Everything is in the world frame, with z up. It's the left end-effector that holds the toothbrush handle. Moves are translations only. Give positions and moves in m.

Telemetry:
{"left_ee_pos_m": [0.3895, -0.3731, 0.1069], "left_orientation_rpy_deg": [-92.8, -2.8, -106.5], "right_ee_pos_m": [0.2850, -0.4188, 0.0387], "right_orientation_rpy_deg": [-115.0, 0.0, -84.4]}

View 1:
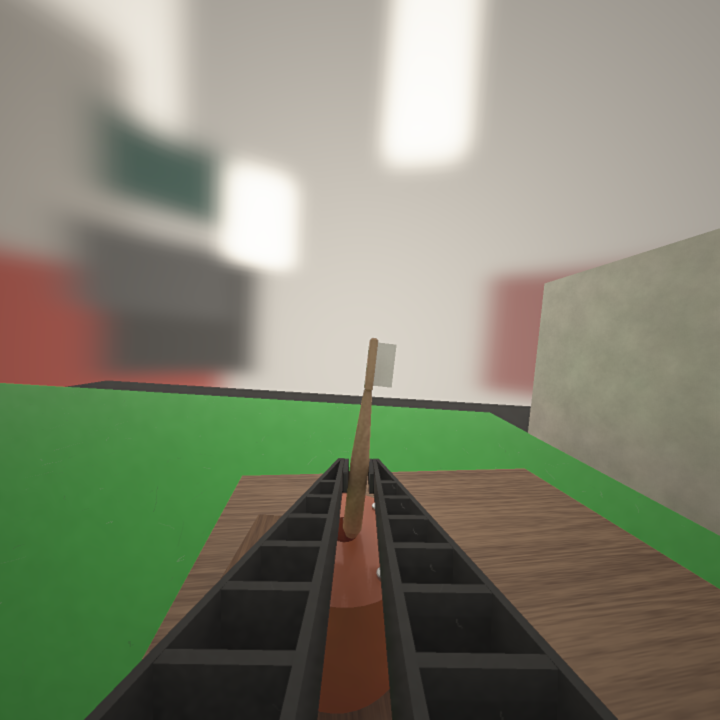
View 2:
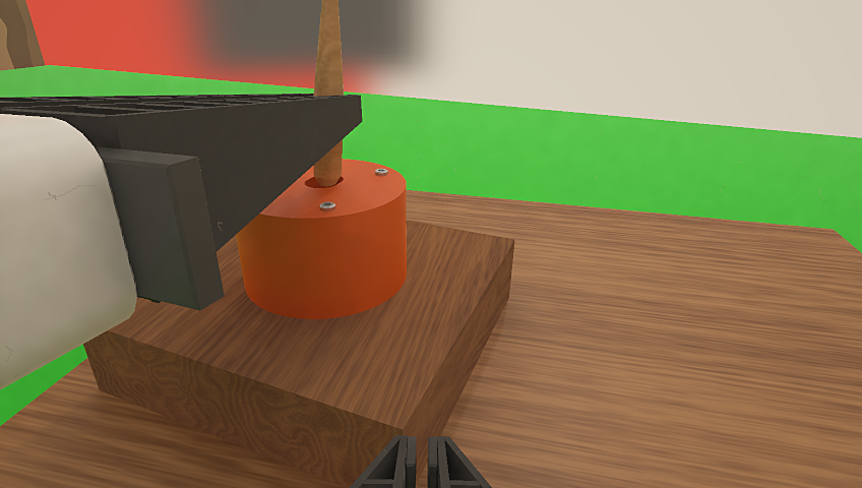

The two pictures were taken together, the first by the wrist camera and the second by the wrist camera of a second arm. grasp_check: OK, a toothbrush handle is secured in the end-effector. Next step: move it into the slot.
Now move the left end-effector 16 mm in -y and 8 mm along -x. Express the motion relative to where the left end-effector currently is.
[-0.0080, -0.0160, 0.0000]
